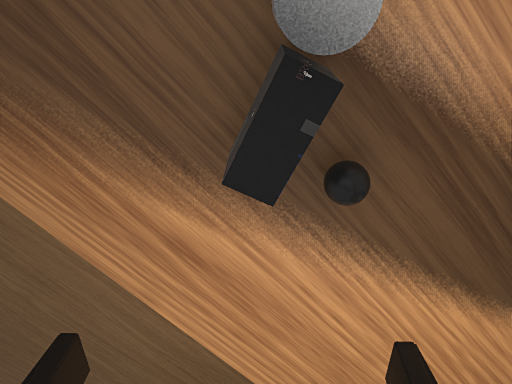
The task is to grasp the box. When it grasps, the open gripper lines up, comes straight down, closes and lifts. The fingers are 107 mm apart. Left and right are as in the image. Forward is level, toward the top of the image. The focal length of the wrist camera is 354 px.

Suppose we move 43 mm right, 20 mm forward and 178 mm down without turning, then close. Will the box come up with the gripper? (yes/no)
no

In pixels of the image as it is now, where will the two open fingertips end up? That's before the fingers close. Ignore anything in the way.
[240, 138] and [380, 139]

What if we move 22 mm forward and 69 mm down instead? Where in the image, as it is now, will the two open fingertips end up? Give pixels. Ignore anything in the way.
[139, 204] and [354, 207]

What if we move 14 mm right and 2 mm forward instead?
[123, 349] and [431, 357]

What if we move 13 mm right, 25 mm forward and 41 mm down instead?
[145, 230] and [400, 234]
